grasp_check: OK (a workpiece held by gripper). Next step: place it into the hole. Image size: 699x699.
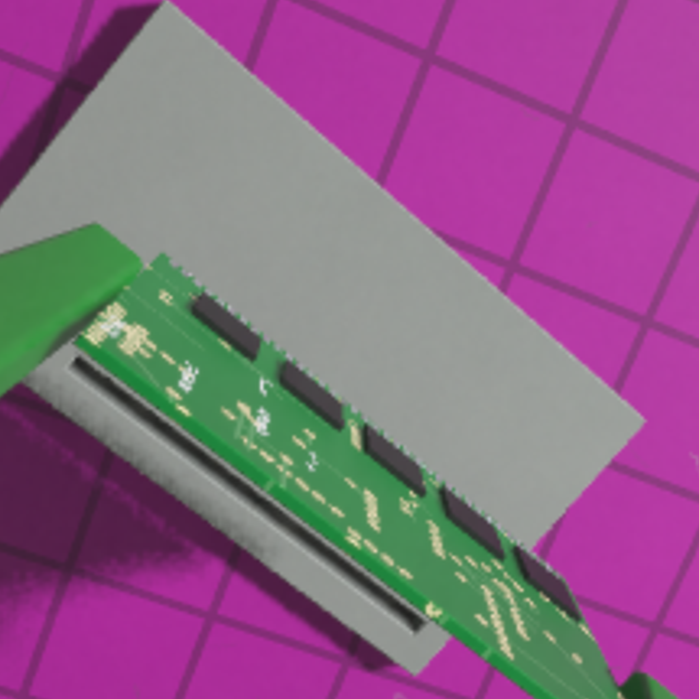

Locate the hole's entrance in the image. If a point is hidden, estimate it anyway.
(253, 501)
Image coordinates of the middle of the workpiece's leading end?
(371, 427)
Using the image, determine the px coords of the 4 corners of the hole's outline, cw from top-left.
(79, 357), (422, 621), (412, 632), (68, 370)
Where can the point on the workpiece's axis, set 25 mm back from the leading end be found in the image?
(377, 475)
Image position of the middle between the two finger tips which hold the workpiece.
(387, 497)
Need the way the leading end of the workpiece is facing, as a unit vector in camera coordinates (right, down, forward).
[-0.12, -0.28, 0.95]
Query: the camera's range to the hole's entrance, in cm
23.7 cm
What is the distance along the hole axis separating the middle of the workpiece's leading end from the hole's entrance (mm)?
39
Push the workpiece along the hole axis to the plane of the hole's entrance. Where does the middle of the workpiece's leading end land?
(363, 373)
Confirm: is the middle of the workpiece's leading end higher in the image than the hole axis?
yes
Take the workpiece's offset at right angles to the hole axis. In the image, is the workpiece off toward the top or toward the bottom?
Top
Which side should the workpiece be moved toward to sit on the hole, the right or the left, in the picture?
left
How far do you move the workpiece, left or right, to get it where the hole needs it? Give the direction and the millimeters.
20 mm left
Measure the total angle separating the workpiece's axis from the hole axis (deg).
0
